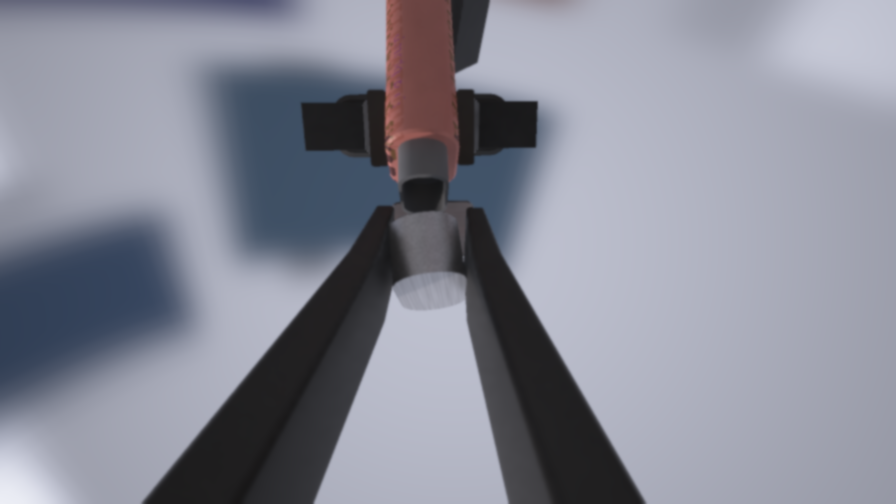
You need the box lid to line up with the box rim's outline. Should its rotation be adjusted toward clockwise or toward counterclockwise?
It should be adjusted toward clockwise.
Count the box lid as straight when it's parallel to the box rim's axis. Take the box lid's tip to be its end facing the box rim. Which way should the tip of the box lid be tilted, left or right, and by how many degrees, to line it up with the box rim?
Right, 5 degrees
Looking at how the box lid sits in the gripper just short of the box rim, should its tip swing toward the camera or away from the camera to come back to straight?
Its tip should swing 6° toward the camera.
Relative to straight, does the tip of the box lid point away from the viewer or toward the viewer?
away
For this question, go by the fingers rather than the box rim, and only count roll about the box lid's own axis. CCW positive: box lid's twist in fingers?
+4°
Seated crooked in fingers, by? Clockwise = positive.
-4°
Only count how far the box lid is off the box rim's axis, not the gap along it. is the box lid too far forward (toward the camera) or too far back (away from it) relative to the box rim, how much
too far back, 5 mm
